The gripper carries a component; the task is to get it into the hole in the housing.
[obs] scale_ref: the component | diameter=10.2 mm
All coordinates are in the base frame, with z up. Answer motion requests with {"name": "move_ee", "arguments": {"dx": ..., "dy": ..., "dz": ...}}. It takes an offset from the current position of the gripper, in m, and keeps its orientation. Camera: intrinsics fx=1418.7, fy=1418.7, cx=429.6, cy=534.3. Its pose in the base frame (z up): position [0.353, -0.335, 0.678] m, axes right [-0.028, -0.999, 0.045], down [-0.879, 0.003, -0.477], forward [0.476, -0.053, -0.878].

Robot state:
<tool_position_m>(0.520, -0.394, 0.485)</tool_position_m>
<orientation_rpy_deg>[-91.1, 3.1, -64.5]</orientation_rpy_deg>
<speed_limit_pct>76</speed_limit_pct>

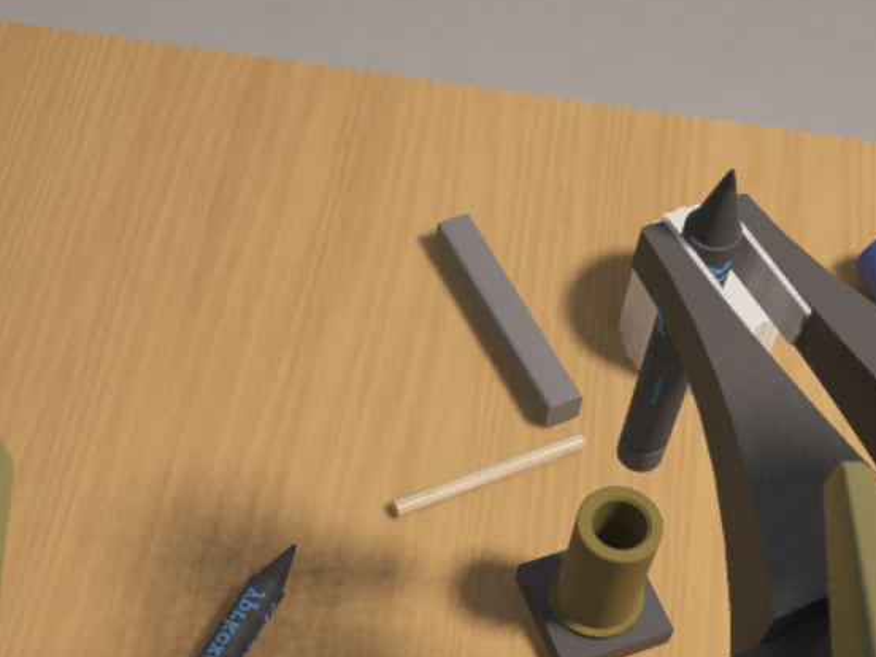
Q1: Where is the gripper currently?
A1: (0.520, -0.394, 0.485)
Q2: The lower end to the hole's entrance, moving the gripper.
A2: {"name": "move_ee", "arguments": {"dx": 0.000, "dy": -0.001, "dz": -0.031}}
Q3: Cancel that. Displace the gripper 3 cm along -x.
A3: {"name": "move_ee", "arguments": {"dx": -0.030, "dy": 0.000, "dz": 0.000}}
